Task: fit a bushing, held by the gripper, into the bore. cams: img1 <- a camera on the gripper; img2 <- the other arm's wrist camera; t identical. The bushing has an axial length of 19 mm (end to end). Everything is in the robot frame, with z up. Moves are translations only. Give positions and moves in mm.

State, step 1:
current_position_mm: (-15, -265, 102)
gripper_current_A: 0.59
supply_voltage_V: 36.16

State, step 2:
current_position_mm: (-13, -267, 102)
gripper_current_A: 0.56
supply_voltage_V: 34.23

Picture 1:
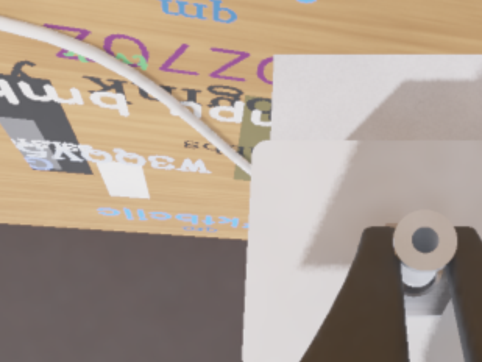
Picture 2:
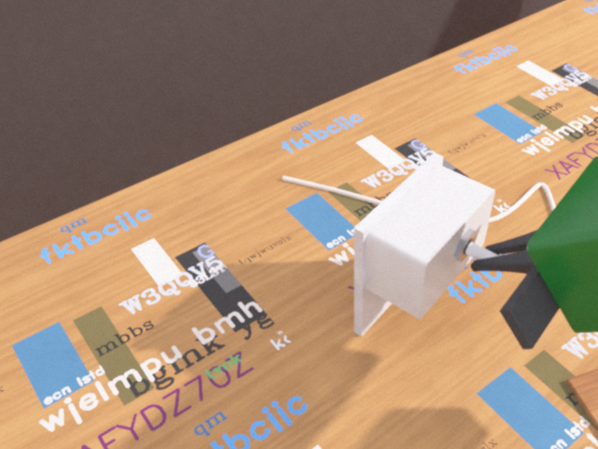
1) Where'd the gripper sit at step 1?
(-15, -265, 102)
